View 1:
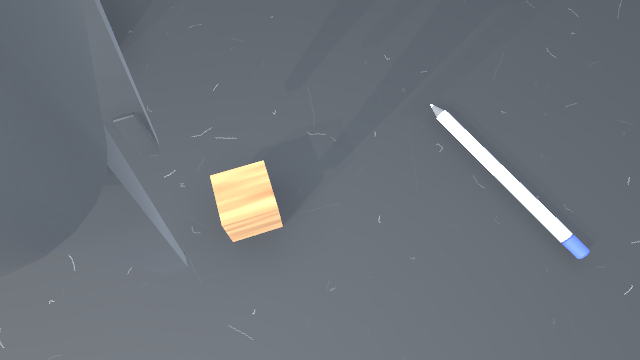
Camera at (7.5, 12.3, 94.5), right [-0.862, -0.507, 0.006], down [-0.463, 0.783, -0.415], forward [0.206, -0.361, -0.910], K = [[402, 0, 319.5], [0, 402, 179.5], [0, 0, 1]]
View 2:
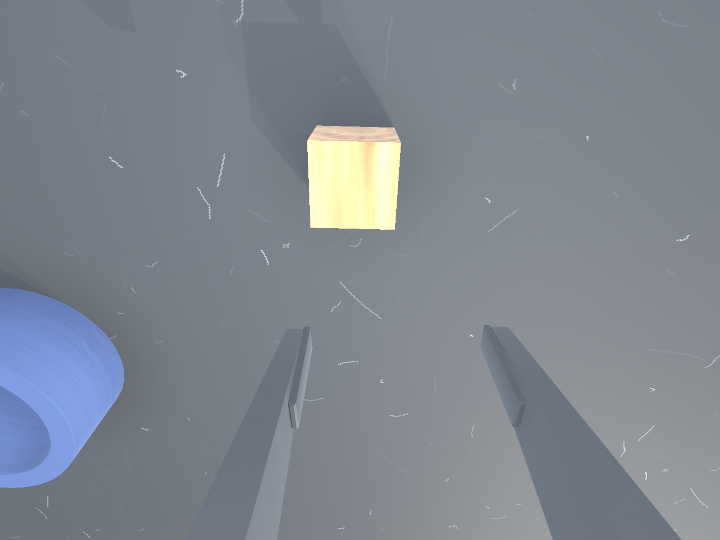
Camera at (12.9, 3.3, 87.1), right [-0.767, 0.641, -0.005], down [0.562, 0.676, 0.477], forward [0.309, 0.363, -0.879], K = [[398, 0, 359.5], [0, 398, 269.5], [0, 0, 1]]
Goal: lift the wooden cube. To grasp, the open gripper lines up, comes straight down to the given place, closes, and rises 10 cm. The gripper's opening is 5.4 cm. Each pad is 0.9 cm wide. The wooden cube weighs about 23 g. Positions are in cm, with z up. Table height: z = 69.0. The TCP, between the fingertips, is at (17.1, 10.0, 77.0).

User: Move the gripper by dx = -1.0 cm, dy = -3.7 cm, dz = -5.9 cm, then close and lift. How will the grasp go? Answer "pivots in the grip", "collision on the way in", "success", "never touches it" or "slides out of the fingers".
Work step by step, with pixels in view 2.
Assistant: Open fingertips: (283, 178) and (416, 176)
Their height above the table: 2.1 cm
Way in: clear.
The fingers overlap it by 1.2 cm from their tips.
Width at the pads: 3.3 cm
Once gripped, the pads press on it head-on.
Weight: about 23 g
Center of mass: (354, 175), 0.1 cm horizontally from the middle of where it's gripped
The pads can hold that.
Answer: success

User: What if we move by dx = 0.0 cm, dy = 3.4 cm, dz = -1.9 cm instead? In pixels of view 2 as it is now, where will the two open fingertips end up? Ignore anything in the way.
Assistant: (377, 360) and (515, 359)

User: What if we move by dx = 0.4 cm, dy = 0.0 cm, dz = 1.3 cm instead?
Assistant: (296, 370) and (480, 369)
